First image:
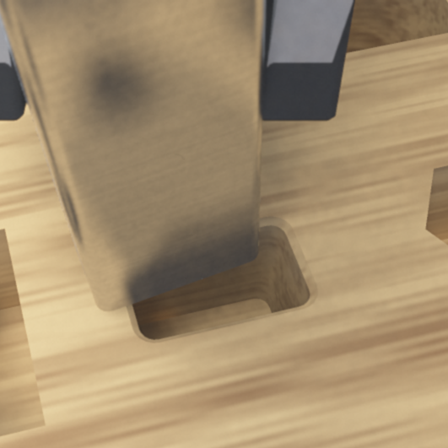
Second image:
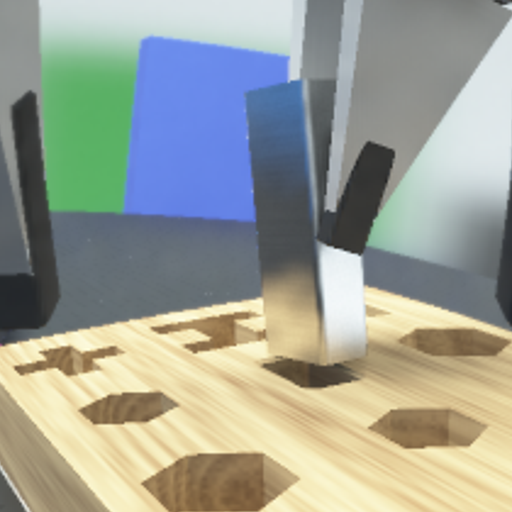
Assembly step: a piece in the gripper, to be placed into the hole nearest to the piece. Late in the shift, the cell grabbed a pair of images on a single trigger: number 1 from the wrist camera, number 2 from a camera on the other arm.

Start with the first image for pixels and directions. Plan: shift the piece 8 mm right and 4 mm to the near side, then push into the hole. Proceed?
Not yet. Swing the piece's rear end 5° right, pivoting on its tip. Twist it 5° clockwise, as seen from its rear end. Then make that move, and guide it straight in.

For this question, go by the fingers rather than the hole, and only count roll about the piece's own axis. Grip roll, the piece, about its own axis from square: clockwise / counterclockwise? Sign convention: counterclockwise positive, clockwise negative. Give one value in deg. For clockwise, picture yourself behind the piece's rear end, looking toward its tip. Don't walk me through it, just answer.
19

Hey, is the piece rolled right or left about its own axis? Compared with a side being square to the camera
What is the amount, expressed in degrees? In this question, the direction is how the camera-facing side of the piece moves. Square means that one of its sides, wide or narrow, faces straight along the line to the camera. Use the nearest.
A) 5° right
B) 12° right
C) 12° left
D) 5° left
B
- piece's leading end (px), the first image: [165, 247]
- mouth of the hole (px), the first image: [215, 276]
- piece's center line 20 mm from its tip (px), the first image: [152, 163]
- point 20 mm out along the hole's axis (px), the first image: [224, 193]
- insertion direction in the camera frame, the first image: [0.02, 0.50, 0.87]
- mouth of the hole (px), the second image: [308, 369]
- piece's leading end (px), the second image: [316, 353]
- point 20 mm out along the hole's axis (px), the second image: [306, 286]
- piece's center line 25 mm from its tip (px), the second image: [308, 252]
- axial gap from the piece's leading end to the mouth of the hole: 1 mm
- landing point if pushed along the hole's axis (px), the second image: [316, 358]
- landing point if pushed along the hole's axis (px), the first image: [165, 252]
